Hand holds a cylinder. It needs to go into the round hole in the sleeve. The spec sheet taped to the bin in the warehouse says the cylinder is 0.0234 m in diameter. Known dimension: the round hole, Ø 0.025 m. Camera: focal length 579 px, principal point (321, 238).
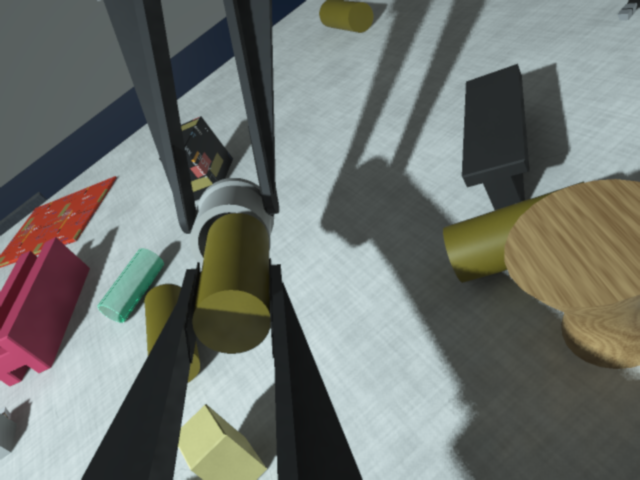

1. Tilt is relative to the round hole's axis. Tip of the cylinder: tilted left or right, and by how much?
Left by 2°
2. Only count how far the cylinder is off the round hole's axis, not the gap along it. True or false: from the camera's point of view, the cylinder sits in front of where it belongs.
True
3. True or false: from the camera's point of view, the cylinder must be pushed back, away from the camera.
True
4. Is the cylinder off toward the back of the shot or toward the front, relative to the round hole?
Toward the front
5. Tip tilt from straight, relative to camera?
6° toward the camera.
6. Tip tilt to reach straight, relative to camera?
6° away from the camera.
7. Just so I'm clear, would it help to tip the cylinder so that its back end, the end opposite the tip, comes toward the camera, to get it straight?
Yes
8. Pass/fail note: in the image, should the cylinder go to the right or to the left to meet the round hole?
To the left
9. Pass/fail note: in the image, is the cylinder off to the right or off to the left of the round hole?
Off to the right
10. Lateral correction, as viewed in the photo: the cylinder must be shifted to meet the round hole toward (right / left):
Left
